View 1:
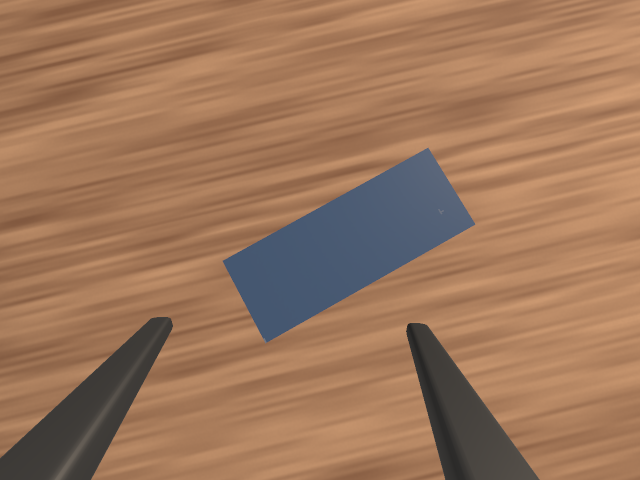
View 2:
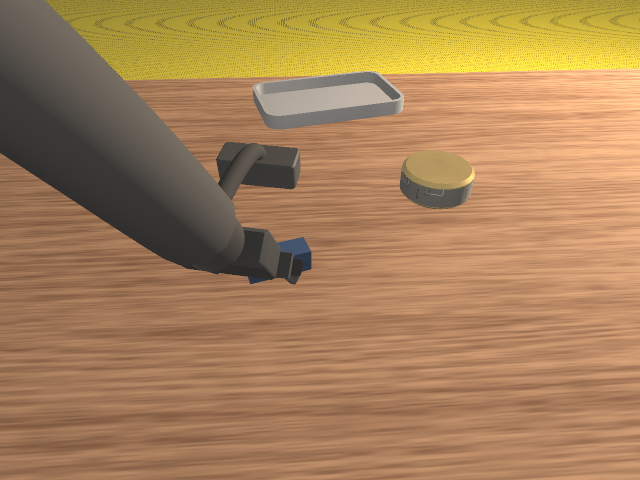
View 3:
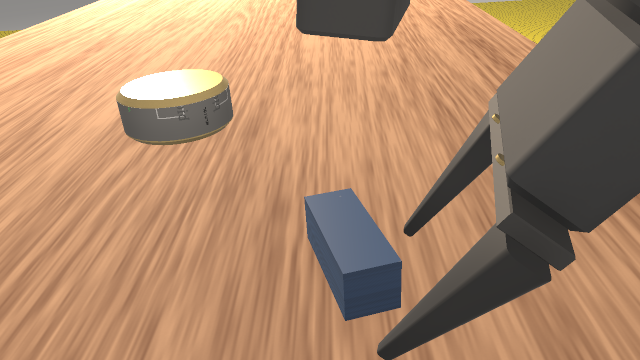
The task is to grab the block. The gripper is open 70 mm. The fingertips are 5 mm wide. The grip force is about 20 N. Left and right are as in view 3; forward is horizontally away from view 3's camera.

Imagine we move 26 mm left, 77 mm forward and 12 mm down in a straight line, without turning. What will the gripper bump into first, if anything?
The block
